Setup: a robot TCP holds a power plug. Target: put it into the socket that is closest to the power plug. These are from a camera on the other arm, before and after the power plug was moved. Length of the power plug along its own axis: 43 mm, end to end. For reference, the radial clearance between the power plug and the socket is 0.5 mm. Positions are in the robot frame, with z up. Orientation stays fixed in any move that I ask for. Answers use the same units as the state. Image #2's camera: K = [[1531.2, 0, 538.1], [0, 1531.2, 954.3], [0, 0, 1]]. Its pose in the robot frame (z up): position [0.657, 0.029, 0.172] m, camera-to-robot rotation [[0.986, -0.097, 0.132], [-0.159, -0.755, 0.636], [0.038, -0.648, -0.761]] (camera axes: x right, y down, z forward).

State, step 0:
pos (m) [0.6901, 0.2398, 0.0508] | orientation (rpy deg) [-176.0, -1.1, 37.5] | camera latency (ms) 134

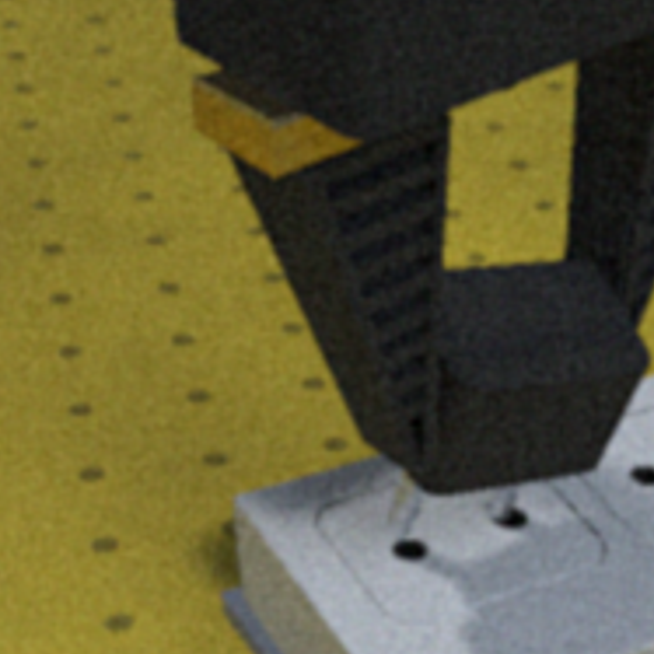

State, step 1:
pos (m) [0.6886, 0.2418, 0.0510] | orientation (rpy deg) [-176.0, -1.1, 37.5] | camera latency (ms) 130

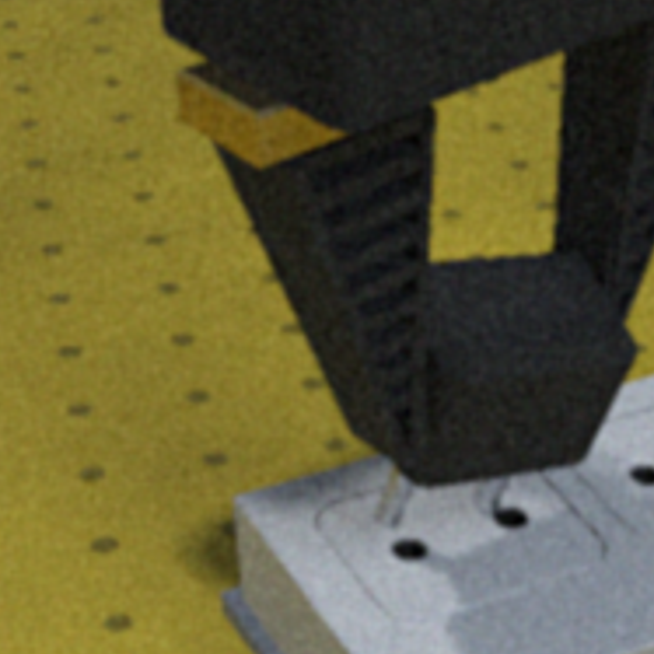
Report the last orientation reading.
[-176.0, -1.1, 37.5]

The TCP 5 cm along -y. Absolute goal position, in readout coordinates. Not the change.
[0.6886, 0.1918, 0.0510]
